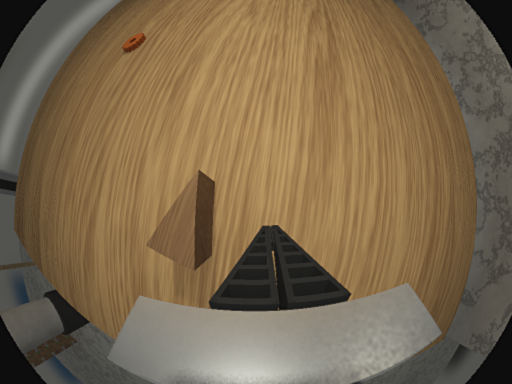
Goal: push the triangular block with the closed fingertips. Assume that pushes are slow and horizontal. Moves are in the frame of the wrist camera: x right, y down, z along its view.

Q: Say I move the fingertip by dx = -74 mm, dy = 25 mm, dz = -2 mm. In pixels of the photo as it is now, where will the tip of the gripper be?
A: (182, 256)

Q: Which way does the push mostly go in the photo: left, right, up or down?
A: left

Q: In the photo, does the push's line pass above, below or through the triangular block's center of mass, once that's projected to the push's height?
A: Below it

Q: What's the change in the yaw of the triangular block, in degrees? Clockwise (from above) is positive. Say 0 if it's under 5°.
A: 50
